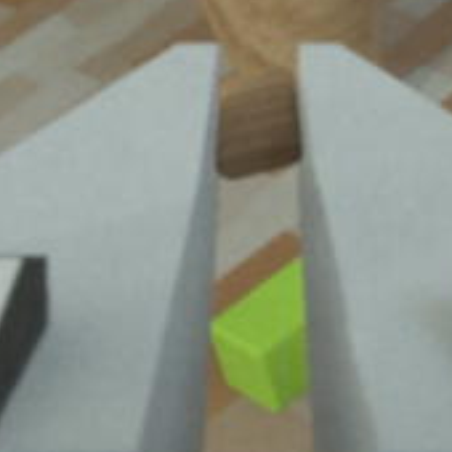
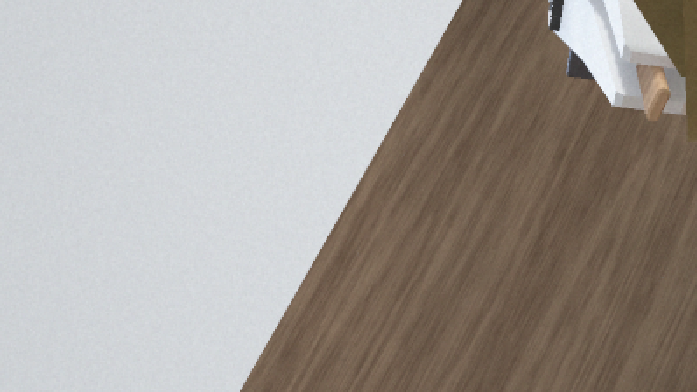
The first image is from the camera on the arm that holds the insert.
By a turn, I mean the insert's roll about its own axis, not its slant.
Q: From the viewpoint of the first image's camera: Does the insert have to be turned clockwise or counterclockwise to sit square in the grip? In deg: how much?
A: 14° clockwise

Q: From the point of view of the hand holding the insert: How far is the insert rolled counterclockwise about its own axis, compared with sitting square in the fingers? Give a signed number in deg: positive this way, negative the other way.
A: 14

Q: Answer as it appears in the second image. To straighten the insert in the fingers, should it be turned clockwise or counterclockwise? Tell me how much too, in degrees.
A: 14° counterclockwise
